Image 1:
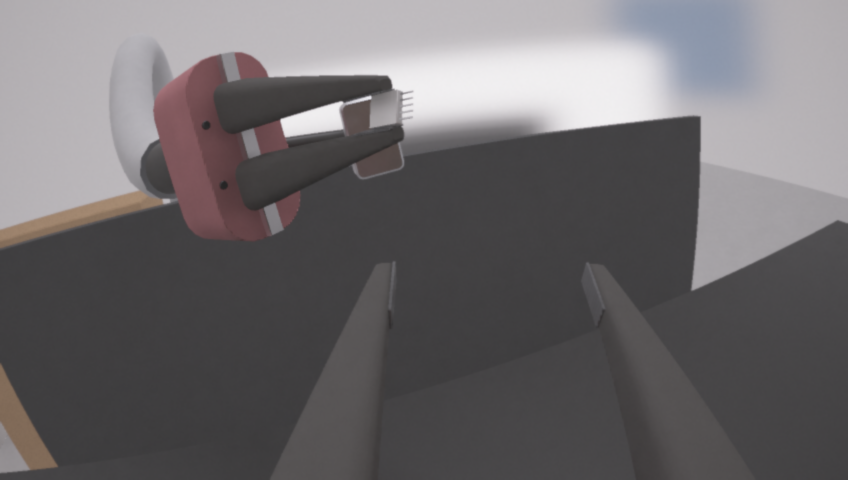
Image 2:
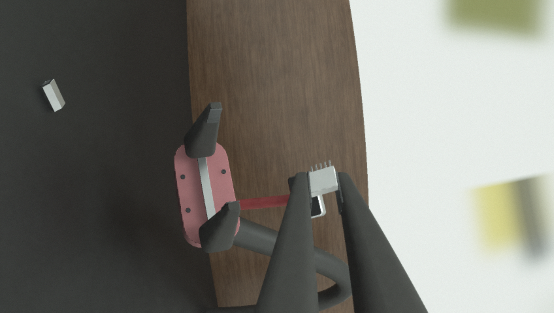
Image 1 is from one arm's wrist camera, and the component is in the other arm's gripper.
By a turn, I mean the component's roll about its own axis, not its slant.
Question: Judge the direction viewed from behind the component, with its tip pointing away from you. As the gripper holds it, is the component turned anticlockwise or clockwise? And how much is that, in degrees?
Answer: 23 deg anticlockwise
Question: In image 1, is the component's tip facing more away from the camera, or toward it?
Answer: toward
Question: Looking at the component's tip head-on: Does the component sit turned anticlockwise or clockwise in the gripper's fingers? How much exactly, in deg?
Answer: 23 deg clockwise
